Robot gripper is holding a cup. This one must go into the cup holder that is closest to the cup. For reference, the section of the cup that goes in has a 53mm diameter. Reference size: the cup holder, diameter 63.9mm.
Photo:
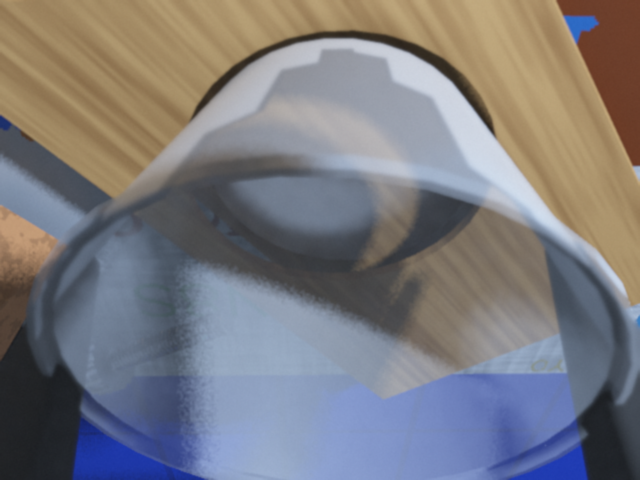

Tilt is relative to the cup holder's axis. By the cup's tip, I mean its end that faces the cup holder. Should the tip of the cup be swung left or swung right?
It should be swung left.

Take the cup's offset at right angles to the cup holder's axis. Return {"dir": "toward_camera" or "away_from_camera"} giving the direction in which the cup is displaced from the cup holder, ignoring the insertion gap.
{"dir": "toward_camera"}
